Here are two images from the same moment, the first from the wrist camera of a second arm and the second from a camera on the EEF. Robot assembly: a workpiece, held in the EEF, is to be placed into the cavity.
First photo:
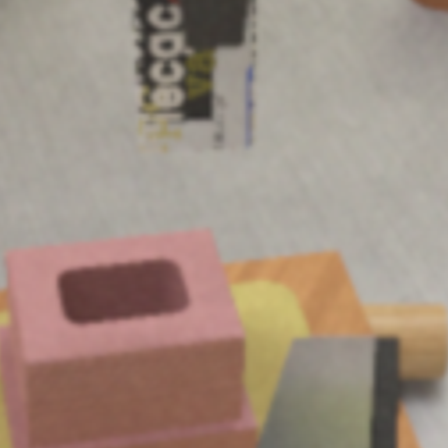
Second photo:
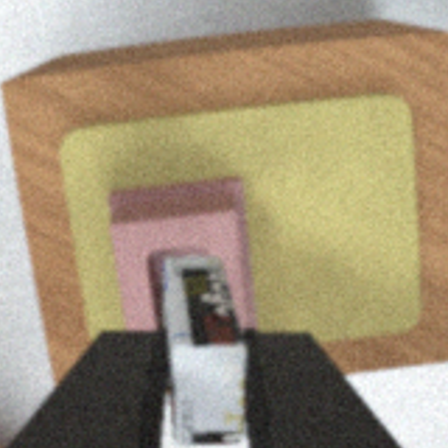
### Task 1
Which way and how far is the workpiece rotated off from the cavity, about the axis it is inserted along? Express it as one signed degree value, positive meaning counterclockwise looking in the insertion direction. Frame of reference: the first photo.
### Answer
-7.0°

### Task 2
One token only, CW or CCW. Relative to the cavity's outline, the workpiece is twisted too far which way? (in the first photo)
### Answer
CW

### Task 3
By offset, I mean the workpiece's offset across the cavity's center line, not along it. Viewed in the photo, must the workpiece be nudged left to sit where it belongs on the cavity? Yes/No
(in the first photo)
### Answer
Yes

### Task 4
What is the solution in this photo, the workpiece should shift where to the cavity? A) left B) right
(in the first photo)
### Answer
A

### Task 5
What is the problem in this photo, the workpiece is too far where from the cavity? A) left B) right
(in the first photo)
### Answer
B

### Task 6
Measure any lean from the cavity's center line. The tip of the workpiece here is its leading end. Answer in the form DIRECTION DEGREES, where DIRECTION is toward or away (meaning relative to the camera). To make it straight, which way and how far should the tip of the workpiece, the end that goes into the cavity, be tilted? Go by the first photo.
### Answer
toward 4.7

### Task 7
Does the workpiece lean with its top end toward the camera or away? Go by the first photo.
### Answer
toward

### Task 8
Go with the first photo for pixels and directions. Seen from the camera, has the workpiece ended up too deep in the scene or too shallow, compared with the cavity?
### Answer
Too shallow

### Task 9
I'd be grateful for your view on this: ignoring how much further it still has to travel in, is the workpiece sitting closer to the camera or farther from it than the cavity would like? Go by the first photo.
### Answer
closer
